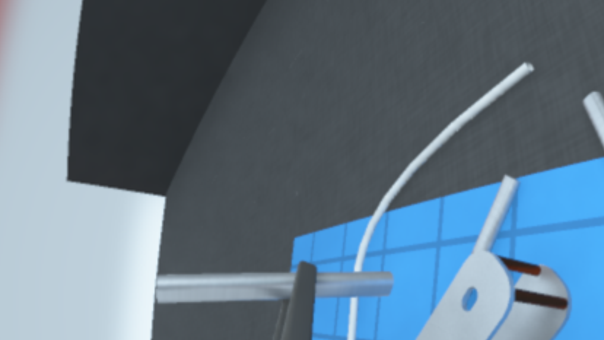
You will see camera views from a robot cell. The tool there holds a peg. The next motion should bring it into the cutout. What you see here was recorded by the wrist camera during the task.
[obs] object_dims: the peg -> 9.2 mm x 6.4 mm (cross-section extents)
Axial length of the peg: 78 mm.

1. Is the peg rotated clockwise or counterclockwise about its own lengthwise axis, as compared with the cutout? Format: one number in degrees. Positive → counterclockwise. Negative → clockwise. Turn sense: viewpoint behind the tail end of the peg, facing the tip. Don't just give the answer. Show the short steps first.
Across its tip, its midline runs from (385, 294) to (391, 273)
Matched to the cutout, that would run from (385, 293) to (392, 273)
So it's rolled about 2° counterclockwise
Answer: 2

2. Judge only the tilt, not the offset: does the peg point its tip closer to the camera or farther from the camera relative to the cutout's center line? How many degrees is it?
closer, 6 degrees

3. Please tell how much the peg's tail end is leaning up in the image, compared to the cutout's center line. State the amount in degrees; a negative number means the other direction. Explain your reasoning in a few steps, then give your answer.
Tip at (388, 284)
50 mm back along its center line: (244, 286)
If it were straight, that would be at (250, 262)
The difference has a component of 25.2 px down in the image
At about 3.21 px/mm, that's 25.2 / 3.21 = 7.9 mm
Its tail end leans asin(7.9 / 50) = 9° that way, so its tip points up in the image
Answer: -9
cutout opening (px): (469, 299)
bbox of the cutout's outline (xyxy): [461, 286, 477, 311]
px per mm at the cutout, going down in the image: 2.6
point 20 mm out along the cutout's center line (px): (428, 292)
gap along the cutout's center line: 37.5 mm
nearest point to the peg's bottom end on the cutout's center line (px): (387, 286)
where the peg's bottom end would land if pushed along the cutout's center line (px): (470, 297)
